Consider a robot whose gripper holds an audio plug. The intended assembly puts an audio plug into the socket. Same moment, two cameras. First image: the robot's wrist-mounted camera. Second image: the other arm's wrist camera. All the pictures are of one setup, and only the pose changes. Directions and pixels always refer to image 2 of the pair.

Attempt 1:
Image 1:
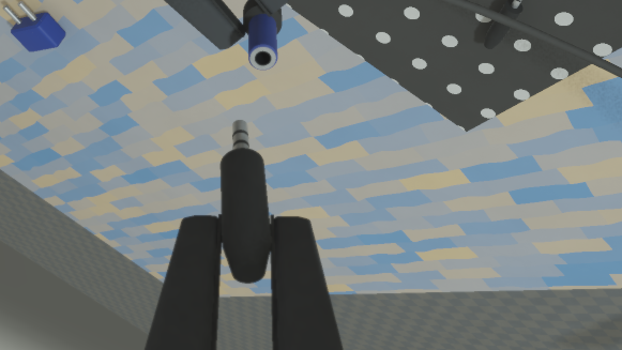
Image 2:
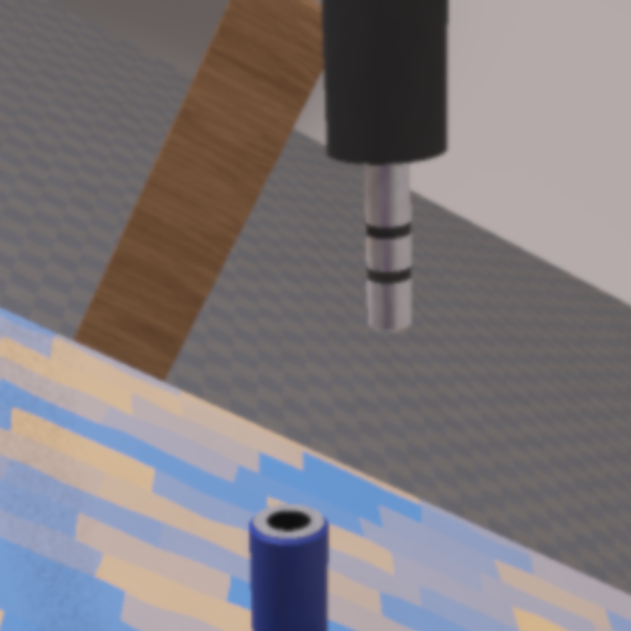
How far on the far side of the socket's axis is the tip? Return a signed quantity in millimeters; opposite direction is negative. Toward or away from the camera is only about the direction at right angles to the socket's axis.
1.8
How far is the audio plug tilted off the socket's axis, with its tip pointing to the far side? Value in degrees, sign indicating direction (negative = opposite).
-2
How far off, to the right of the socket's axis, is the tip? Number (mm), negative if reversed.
8.4
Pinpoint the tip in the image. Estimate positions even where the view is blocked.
(389, 328)
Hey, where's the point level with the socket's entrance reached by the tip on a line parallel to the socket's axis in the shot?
(385, 511)

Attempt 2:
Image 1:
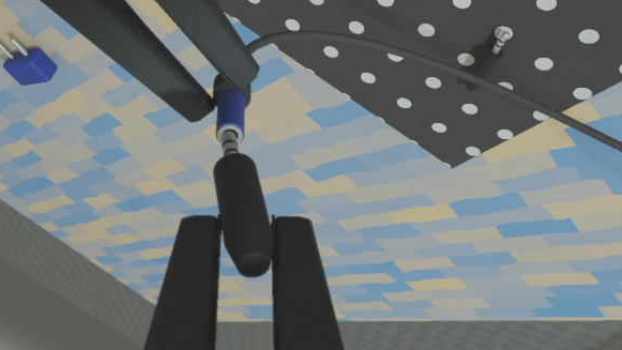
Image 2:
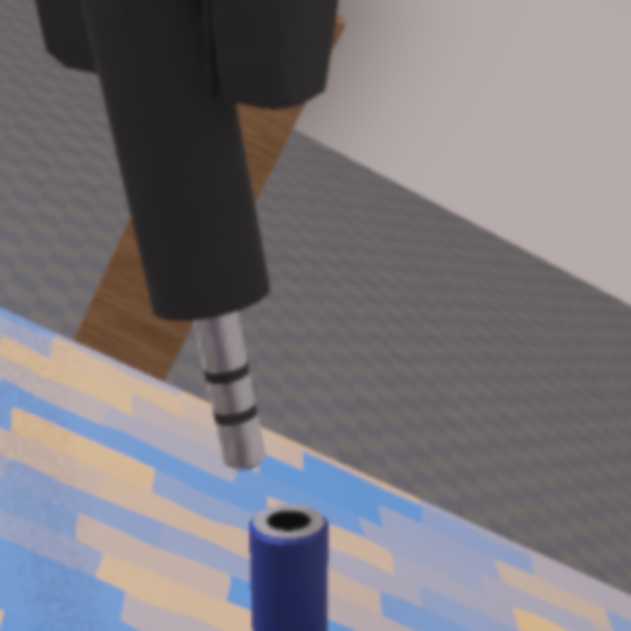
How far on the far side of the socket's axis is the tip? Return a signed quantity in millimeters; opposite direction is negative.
-4.0
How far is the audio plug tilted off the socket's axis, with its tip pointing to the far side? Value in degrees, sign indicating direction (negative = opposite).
-2
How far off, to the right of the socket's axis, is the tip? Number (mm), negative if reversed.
-3.5
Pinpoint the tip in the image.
(245, 464)
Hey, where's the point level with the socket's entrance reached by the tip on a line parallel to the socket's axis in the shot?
(248, 544)
